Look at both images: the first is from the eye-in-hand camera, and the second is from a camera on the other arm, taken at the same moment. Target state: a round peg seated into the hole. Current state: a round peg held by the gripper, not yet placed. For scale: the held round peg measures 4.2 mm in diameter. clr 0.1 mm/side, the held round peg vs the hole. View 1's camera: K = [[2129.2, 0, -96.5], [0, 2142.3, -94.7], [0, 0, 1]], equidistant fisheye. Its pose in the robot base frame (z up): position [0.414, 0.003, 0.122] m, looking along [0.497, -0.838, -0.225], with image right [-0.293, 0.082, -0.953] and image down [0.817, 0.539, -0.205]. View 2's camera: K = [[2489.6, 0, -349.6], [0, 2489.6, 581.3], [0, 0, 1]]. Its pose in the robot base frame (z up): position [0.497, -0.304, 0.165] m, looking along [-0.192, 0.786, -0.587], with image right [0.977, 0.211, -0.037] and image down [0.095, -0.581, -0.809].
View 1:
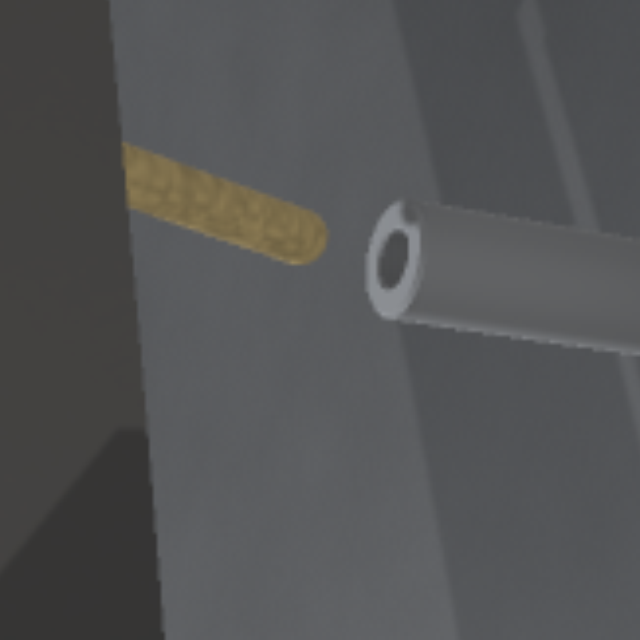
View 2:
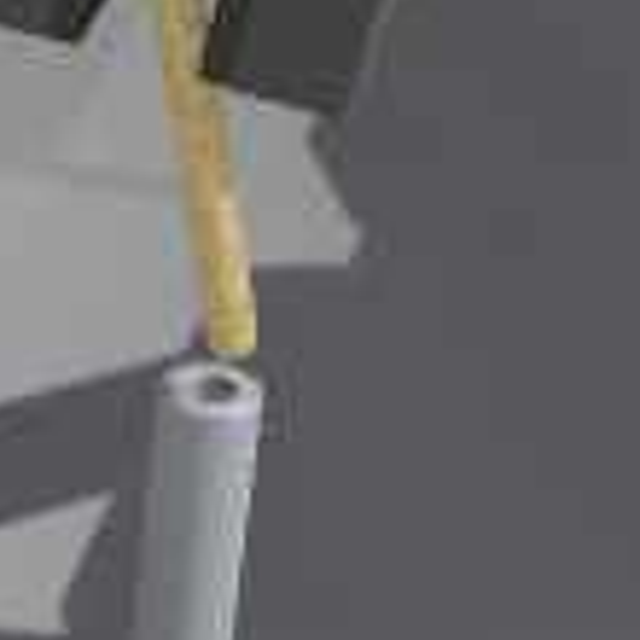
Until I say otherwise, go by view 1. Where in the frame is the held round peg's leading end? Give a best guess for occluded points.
(320, 243)
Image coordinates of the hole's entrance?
(392, 257)
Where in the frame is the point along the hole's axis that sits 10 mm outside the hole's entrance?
(273, 238)
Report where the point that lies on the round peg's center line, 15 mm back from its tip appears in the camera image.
(165, 189)
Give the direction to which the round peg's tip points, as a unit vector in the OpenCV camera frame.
[0.84, 0.34, 0.41]
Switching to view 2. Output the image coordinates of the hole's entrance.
(210, 386)
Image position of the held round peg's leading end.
(235, 357)
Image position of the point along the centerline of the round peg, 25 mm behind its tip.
(191, 83)
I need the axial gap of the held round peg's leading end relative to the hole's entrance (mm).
4.7 mm
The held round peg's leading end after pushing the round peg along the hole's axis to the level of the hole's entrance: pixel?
(230, 403)
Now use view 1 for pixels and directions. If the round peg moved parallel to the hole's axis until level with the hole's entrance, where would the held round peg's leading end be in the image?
(374, 252)
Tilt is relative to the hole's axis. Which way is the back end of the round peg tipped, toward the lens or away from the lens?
Toward the lens
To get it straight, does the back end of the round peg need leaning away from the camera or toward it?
Away from the camera
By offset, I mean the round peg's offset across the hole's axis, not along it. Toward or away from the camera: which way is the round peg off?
Away from the camera
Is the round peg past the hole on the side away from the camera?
Yes
